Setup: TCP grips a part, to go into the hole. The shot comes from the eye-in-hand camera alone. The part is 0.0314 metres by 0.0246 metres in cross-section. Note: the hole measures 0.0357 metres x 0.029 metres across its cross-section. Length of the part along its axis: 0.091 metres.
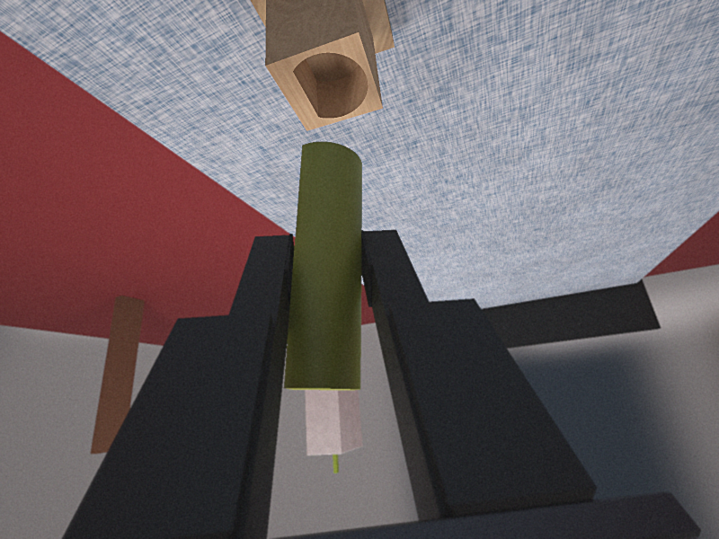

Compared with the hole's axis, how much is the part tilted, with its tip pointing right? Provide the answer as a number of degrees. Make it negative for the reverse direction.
5
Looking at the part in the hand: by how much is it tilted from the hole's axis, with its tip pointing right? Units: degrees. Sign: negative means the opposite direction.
5
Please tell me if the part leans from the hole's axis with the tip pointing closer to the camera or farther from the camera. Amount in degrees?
1 degree closer
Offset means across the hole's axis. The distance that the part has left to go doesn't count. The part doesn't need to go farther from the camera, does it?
No, it doesn't.
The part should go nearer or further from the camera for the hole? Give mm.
Nearer, 4.4 mm.
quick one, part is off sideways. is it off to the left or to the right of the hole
to the left
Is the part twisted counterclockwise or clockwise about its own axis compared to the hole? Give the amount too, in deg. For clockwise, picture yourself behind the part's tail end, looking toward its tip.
20 degrees clockwise
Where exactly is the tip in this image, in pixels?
(325, 166)
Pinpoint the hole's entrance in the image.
(328, 88)
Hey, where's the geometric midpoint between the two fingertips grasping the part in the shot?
(327, 251)
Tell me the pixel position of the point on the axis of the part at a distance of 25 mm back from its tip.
(323, 218)
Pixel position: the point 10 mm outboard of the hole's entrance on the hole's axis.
(330, 105)
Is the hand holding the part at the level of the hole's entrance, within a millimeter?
No
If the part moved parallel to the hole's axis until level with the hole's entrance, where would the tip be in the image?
(321, 96)
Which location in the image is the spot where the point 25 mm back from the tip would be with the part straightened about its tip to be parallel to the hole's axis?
(329, 217)
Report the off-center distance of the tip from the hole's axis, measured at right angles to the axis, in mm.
5.7
